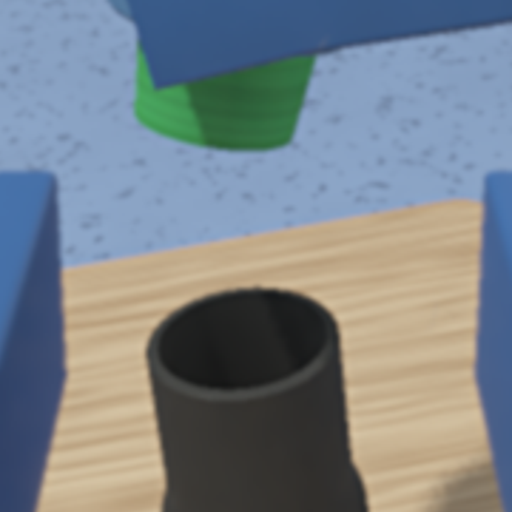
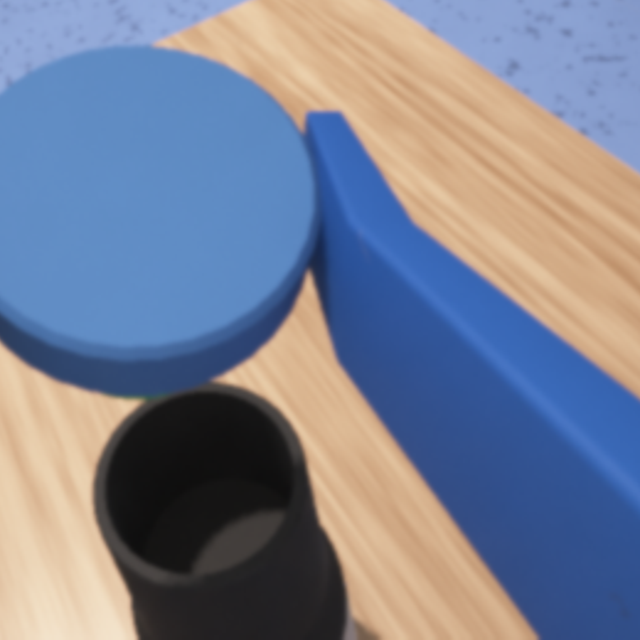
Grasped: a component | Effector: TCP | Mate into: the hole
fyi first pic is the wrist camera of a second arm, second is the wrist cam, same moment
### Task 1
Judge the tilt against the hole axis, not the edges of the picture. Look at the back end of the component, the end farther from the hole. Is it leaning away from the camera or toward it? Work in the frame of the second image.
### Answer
Toward it
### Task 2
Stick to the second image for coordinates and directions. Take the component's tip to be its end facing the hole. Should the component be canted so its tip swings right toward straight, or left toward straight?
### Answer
Right
